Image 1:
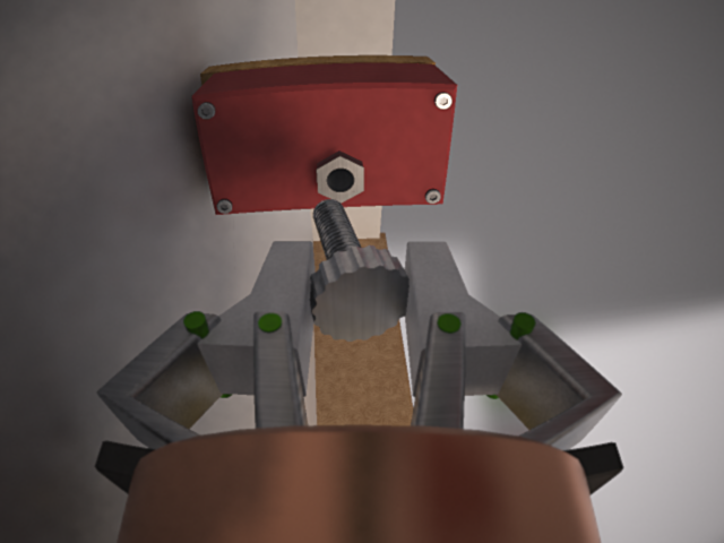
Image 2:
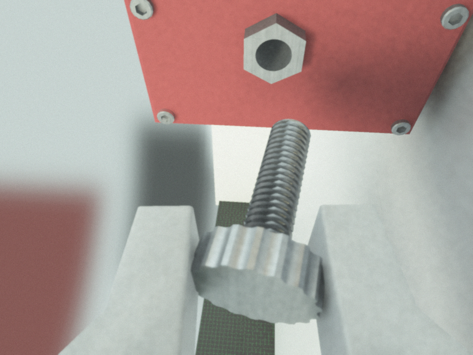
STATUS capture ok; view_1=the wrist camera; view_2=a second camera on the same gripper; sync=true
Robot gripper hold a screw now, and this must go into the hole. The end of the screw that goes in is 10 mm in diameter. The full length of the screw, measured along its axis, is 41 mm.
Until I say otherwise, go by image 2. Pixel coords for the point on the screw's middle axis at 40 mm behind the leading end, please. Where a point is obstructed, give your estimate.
(253, 292)
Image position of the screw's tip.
(290, 133)
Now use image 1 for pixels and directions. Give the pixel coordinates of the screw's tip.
(328, 212)
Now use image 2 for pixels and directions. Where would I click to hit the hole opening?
(273, 55)
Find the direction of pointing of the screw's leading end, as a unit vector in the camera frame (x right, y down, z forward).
[0.25, -0.76, 0.59]
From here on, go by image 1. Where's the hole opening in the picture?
(340, 180)
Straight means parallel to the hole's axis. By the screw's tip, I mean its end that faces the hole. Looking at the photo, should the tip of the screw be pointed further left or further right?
It should be pointed further right.
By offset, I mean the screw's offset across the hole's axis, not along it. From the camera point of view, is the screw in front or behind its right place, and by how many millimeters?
In front, 4 mm
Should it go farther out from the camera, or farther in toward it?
Farther out from the camera, 4 mm.
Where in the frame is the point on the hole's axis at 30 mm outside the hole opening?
(344, 227)
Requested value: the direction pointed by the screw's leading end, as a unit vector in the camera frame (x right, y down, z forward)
[-0.26, -0.63, 0.73]
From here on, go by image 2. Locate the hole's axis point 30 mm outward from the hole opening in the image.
(271, 131)
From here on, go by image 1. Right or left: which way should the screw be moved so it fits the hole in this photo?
right
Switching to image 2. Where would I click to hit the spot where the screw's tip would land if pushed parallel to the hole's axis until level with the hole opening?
(289, 67)
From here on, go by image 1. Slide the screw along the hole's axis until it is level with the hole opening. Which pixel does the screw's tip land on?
(327, 172)
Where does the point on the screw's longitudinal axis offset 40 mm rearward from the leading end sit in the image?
(363, 303)
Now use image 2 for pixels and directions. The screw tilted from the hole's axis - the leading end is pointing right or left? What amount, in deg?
Right, 10°
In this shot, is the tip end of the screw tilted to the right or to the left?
It's tilted to the right.
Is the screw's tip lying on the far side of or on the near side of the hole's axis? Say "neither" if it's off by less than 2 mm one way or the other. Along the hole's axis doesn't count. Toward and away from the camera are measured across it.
Far side
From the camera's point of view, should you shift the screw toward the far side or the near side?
The near side
